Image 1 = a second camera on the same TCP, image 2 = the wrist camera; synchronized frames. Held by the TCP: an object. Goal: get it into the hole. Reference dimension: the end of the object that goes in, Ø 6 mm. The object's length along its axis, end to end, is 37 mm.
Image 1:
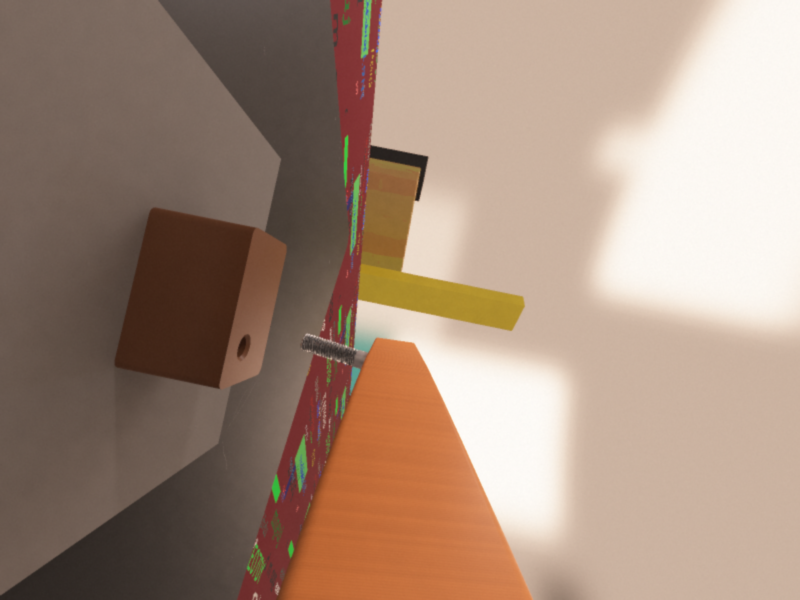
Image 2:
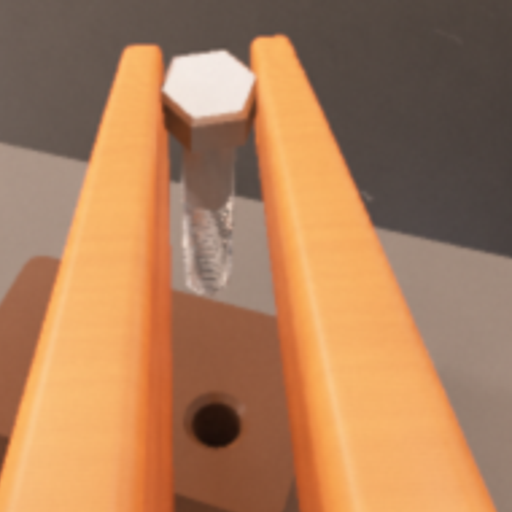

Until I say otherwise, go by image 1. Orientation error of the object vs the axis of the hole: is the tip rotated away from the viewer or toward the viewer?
Away
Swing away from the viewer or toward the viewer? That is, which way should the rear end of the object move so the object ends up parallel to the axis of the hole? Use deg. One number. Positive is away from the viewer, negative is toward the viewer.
7
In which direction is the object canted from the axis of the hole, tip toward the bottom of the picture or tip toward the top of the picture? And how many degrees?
6 deg up
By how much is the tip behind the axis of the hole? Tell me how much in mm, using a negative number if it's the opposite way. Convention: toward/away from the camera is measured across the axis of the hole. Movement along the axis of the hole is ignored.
10
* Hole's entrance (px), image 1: x=244, y=347
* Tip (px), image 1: x=304, y=341
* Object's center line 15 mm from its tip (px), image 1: x=345, y=354
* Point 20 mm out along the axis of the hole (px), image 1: x=307, y=360
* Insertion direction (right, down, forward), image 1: [-0.98, -0.20, 0.01]
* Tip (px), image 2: x=207, y=275
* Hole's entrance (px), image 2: x=216, y=420
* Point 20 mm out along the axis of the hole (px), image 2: x=211, y=323
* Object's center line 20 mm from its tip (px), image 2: x=208, y=182
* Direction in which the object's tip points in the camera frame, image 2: [0.03, 0.67, 0.74]
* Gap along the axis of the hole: 15 mm
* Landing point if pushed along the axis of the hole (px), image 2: x=210, y=348
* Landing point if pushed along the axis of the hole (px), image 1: x=260, y=332
